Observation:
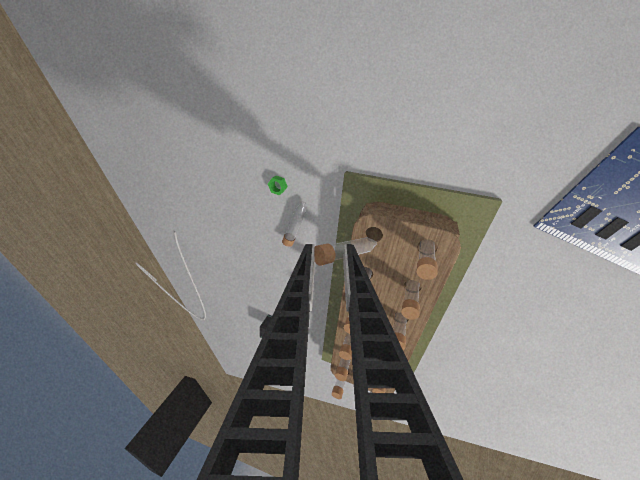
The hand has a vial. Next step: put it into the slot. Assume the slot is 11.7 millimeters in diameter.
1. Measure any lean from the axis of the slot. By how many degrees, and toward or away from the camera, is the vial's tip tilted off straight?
8 degrees, away from the camera.

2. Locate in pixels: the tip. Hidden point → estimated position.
[375, 242]

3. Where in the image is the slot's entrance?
[373, 234]

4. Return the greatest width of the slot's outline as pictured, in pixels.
18

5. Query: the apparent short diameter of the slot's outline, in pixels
15

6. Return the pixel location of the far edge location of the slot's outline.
[371, 241]

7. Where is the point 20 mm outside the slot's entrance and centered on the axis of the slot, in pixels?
[367, 250]

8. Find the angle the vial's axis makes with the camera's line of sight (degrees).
40

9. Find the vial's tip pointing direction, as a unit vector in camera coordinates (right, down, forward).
[0.78, -0.14, 0.61]

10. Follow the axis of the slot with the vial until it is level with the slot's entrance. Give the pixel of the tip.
[378, 234]
